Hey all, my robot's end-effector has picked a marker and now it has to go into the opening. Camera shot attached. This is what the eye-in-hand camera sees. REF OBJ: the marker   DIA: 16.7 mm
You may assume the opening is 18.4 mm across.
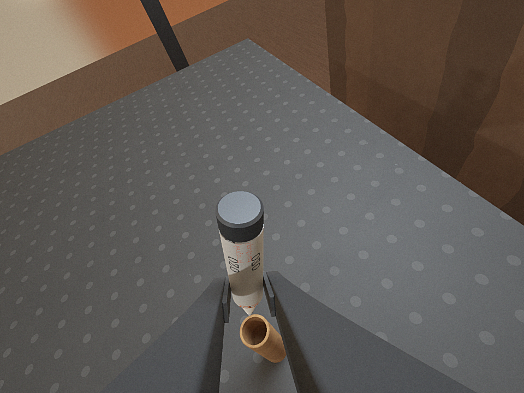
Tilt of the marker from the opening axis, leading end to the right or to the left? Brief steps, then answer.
Leading end at [249, 314]
50 mm back along its center line: [246, 278]
If it were straight, that would be at [220, 286]
The difference has a component of 24.4 px to the right
At about 1.93 px/mm, that's 24.4 / 1.93 = 12.6 mm
Its tail end leans asin(12.6 / 50) = 15° that way, so its leading end points to the left
Final answer: left

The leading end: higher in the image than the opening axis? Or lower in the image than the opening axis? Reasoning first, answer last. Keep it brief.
Leading end at [249, 314], opening at [254, 330]
Gap along the axis ≈ 27.7 mm
Pushed straight in, it lands at [261, 325]
Its miss has a component of 4.7 px toward the top of the picture
Scale that way ≈ 1.53 px/mm
Offset = 4.7 / 1.53 = 3.1 mm
Final answer: higher

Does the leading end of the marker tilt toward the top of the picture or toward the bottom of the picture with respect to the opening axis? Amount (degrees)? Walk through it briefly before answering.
Leading end at [249, 314]
50 mm back along its center line: [246, 278]
If it were straight, that would be at [220, 286]
The difference has a component of 6.2 px toward the top of the picture
At about 1.99 px/mm, that's 6.2 / 1.99 = 3.1 mm
Its tail end leans asin(3.1 / 50) = 4° that way, so its leading end points toward the bottom of the picture
Final answer: down, 4°
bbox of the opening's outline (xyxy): [242, 316, 266, 345]
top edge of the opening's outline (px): [254, 316]
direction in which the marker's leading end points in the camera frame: [0.01, 0.68, 0.73]
